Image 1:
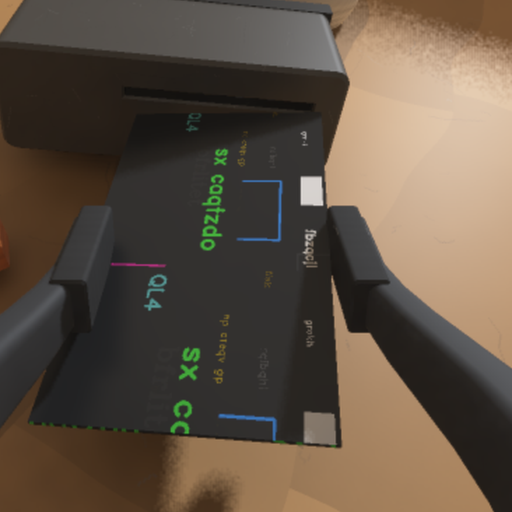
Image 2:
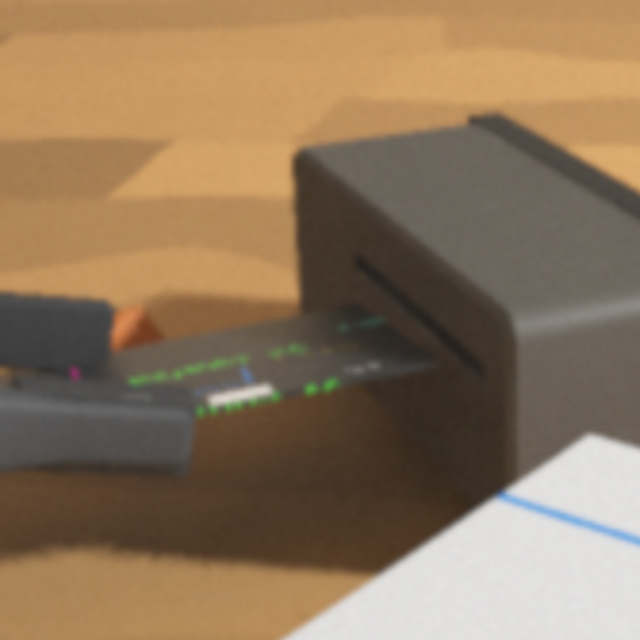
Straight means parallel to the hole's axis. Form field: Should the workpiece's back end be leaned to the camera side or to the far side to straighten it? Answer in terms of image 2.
The back end should be leaned 7° to the camera side.
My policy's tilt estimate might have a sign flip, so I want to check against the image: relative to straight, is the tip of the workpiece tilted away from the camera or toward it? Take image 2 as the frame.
The tip is tilted toward the camera.
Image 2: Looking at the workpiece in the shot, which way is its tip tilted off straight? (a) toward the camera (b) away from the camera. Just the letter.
a
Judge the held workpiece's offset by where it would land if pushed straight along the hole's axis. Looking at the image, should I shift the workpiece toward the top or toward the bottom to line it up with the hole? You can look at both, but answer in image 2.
Shift it toward the top of the image.
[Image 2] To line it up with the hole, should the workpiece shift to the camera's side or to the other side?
the other side
